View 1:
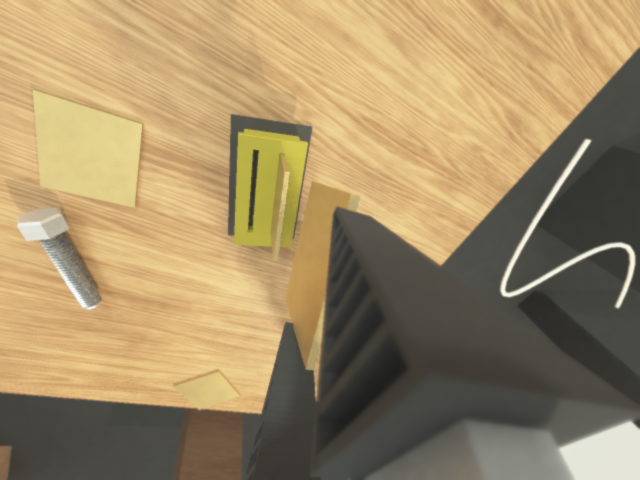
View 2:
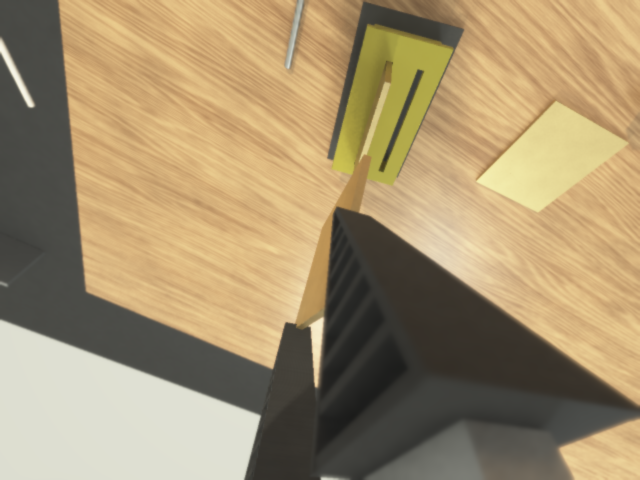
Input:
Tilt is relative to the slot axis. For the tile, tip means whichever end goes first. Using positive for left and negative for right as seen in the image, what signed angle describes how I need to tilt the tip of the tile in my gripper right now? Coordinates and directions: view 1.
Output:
-4°

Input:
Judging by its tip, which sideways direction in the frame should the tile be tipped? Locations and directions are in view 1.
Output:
Right

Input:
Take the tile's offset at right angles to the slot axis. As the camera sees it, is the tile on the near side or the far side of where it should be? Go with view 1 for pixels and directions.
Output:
the near side

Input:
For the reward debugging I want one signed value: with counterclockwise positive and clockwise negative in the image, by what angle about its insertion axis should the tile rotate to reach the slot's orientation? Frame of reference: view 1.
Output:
7°

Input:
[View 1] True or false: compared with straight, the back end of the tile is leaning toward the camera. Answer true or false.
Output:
true

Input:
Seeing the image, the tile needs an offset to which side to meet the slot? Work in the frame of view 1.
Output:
The left

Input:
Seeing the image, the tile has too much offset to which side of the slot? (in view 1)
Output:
The right

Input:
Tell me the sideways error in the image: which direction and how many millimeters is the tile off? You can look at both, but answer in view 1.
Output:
Right, 25.9 mm
